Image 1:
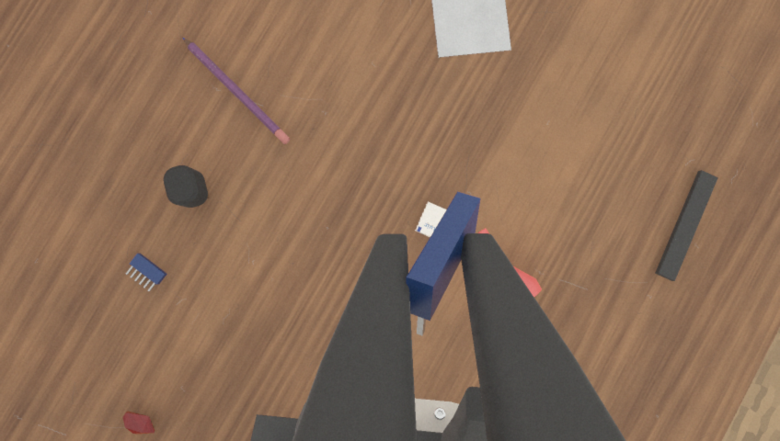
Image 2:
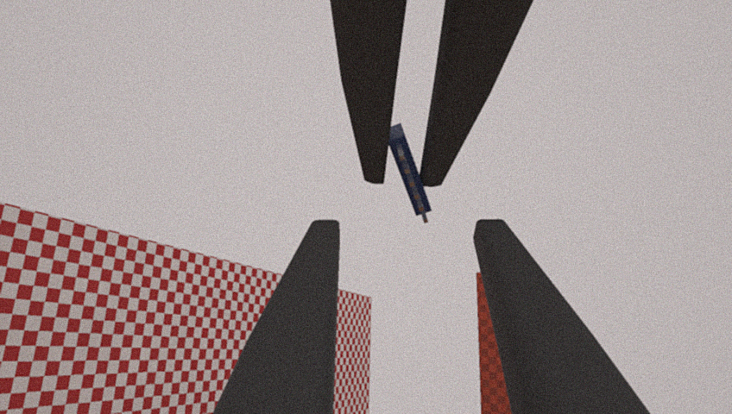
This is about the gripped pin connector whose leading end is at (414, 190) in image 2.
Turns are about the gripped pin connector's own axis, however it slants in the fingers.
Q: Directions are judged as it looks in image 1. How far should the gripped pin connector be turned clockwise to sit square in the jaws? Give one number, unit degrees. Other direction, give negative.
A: -25.7

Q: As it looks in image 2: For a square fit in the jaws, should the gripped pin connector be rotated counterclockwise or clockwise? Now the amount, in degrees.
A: Clockwise, 25.7°

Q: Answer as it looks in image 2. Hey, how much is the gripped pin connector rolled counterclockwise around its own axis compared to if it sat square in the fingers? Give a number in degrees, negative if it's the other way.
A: 25.7
